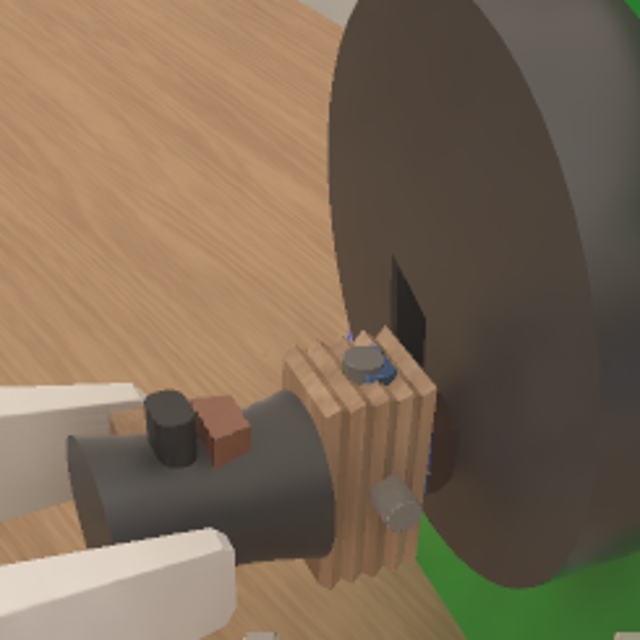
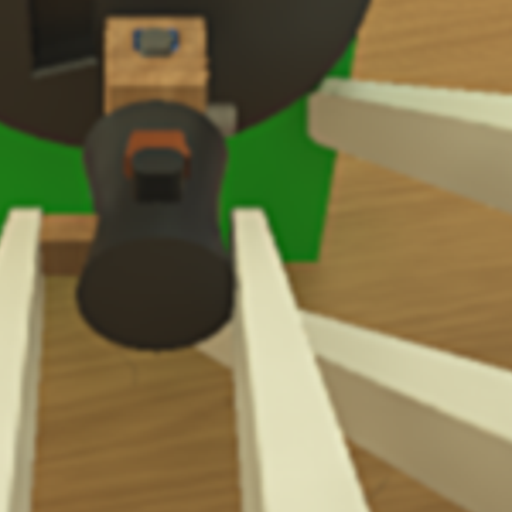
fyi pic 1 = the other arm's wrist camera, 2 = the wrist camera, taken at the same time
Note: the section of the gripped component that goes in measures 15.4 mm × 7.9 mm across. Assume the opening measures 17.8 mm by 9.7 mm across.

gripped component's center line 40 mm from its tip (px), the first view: [151, 512]
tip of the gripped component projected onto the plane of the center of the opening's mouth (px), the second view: [153, 67]
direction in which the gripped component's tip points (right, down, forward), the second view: [0.00, -0.68, 0.74]

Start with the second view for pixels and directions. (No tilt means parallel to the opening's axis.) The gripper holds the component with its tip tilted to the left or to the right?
The tip is tilted to the left.
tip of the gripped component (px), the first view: [444, 439]
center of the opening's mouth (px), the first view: [407, 336]
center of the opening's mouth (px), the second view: [62, 31]
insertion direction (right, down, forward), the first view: [0.90, -0.29, 0.33]

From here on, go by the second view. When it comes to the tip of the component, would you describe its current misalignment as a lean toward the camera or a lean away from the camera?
Away

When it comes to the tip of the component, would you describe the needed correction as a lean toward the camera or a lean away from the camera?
Toward
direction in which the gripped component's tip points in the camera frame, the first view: [0.88, -0.27, 0.40]
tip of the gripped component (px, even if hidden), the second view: [153, 70]
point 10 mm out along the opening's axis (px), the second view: [56, 74]
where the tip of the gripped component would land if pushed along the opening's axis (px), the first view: [449, 438]
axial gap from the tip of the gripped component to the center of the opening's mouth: 0.1 cm

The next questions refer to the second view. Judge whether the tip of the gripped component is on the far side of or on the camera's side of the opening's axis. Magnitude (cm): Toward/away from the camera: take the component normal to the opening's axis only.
far side, 0.6 cm
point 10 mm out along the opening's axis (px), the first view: [338, 352]
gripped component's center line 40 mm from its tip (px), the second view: [157, 257]

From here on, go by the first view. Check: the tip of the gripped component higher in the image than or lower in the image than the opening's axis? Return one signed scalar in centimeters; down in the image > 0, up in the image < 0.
1.5

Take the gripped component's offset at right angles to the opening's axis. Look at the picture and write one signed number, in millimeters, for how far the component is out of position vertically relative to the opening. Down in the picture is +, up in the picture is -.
+15 mm
